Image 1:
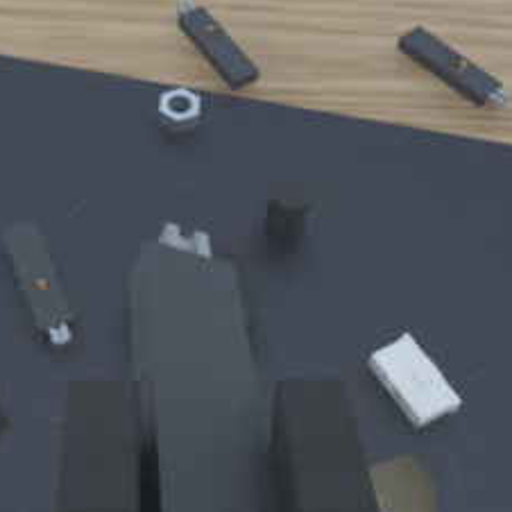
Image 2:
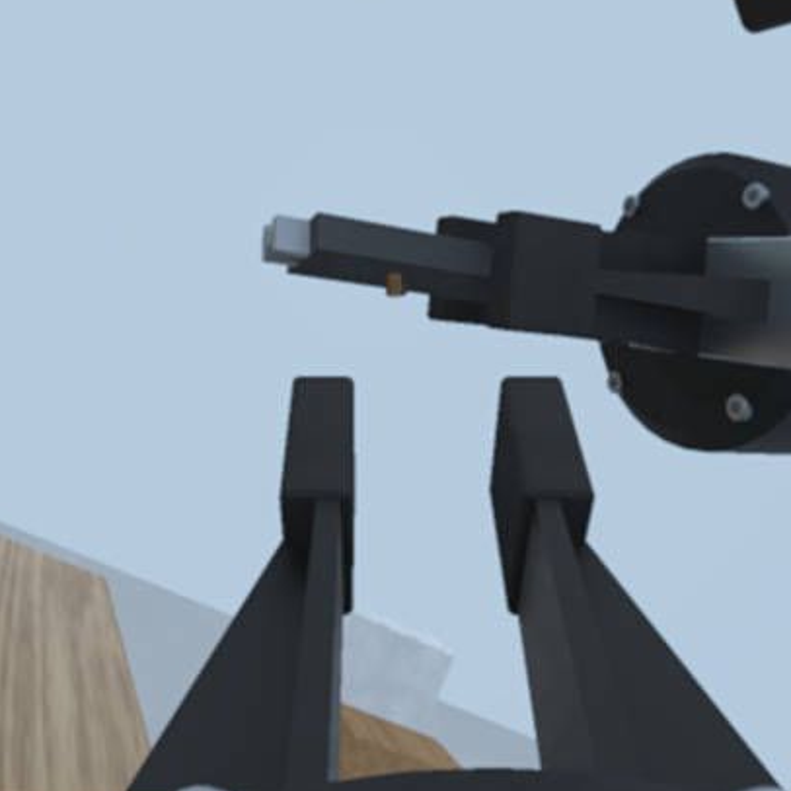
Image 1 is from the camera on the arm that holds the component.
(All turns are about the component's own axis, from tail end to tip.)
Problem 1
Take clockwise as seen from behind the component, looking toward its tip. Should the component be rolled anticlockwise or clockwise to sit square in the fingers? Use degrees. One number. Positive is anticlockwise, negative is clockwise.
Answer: 20
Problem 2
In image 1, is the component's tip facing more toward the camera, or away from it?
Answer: away
